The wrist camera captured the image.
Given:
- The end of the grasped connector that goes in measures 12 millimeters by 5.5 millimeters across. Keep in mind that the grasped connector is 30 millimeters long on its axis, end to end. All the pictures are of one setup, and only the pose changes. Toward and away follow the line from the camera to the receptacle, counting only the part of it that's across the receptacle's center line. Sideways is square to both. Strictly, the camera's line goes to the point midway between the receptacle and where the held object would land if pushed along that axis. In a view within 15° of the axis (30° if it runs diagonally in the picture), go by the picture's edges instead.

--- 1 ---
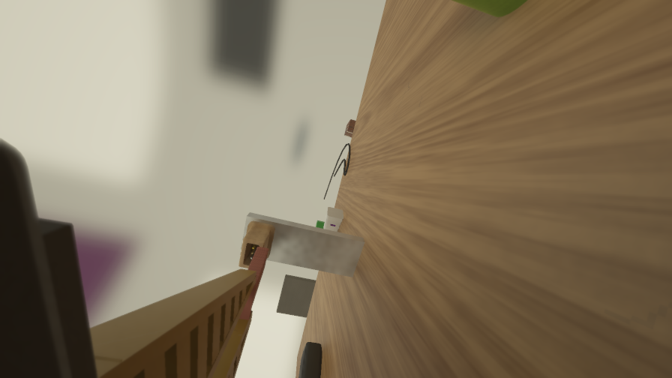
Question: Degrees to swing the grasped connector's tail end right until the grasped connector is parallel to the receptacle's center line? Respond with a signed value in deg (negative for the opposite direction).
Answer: -3
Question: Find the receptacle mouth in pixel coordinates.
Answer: (251, 255)

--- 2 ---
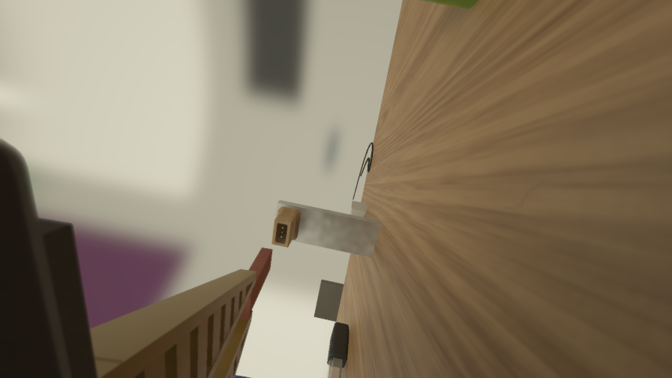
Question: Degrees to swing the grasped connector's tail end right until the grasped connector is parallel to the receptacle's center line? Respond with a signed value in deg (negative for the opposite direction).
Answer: -4
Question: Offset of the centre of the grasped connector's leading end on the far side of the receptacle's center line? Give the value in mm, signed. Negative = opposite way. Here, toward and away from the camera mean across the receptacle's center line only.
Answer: 2.5
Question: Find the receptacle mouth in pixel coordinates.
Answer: (281, 233)

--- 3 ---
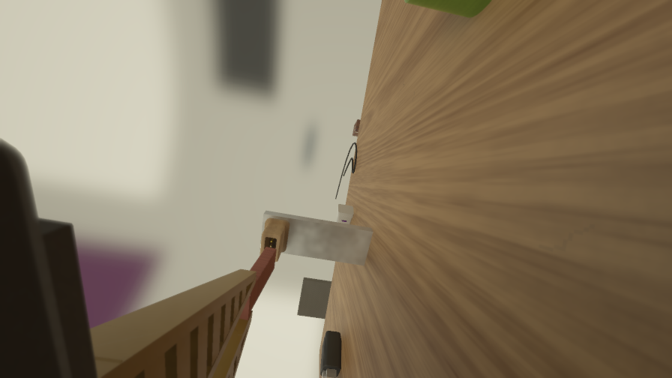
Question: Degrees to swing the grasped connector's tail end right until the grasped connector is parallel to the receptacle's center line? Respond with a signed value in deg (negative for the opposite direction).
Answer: 5
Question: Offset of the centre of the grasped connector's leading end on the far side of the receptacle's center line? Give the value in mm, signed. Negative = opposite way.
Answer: -3.1
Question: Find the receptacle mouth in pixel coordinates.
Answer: (269, 247)

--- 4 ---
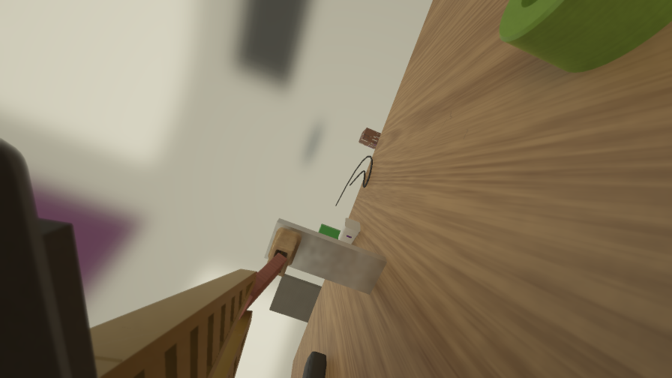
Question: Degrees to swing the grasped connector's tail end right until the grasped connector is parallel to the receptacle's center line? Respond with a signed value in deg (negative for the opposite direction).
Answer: 14
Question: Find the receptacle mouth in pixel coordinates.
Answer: (278, 261)

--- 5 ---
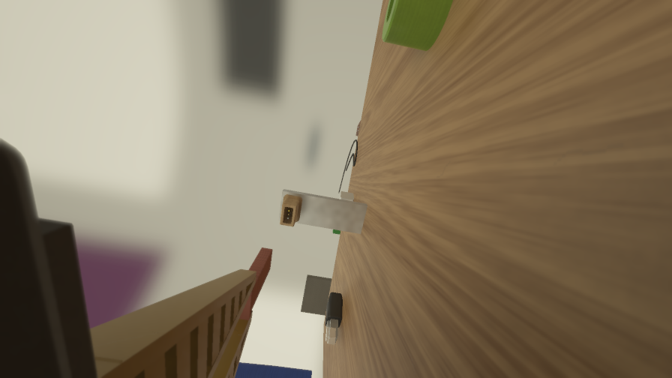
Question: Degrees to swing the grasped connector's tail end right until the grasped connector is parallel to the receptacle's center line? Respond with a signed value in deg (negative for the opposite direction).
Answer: 0
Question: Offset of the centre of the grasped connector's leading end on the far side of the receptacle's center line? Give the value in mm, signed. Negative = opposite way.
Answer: 0.0
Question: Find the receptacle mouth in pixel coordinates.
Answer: (288, 215)

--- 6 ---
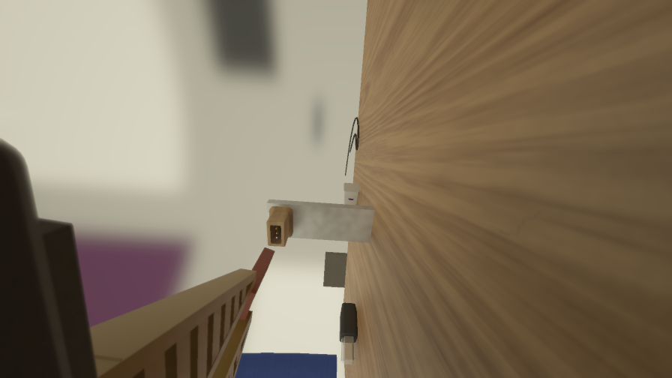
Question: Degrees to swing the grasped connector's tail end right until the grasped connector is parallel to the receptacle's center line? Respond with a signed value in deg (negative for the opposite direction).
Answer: 2
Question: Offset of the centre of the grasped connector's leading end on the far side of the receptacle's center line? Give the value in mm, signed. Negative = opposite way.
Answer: 0.1
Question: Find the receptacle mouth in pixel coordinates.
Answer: (275, 234)

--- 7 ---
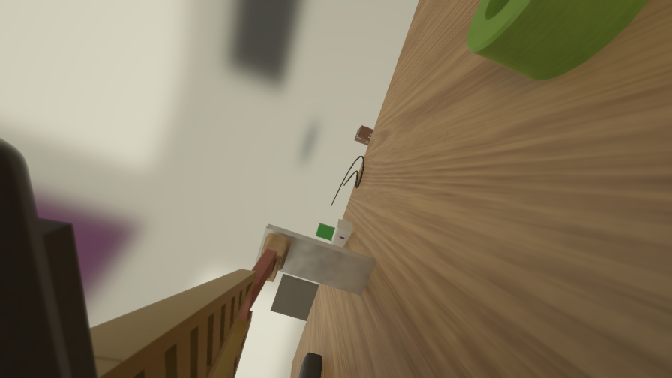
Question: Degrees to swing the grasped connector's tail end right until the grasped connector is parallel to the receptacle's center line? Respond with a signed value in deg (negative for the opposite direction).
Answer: 4
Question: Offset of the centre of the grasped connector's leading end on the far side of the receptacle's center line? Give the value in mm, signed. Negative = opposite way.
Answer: -6.2
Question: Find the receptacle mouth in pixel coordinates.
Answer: (268, 267)

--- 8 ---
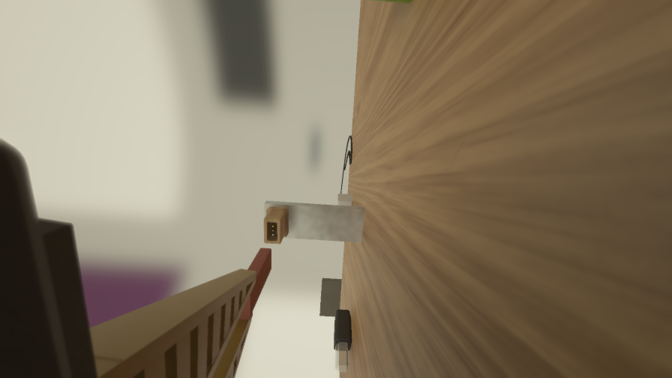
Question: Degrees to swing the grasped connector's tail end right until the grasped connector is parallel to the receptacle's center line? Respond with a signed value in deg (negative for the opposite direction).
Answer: 0
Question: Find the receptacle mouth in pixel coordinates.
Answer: (272, 231)
